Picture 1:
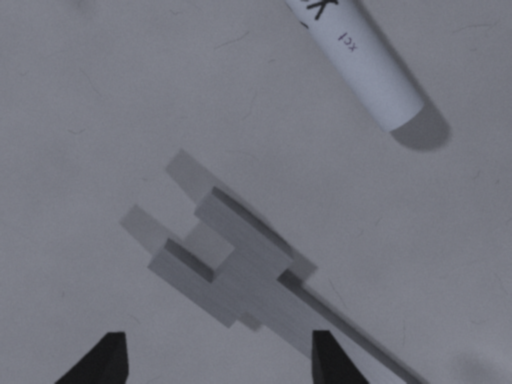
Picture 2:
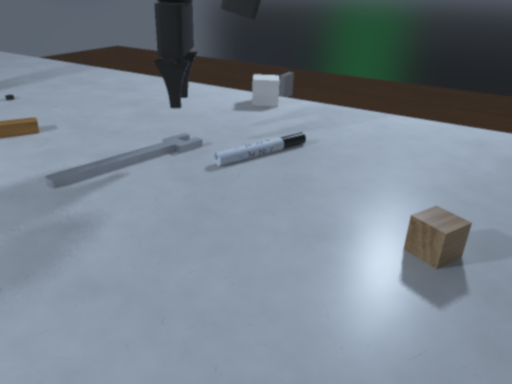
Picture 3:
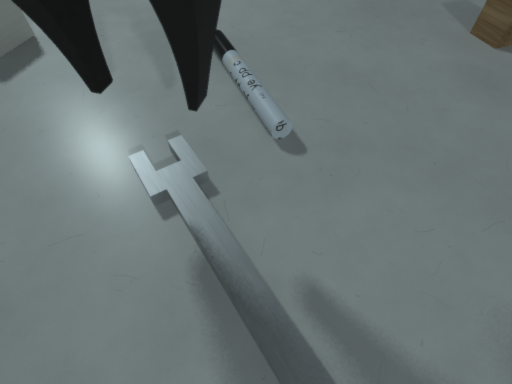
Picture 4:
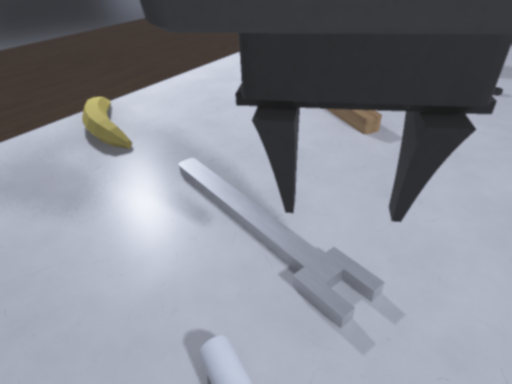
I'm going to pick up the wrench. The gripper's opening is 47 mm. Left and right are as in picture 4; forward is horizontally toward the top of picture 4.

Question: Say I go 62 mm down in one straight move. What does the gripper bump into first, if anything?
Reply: The wrench
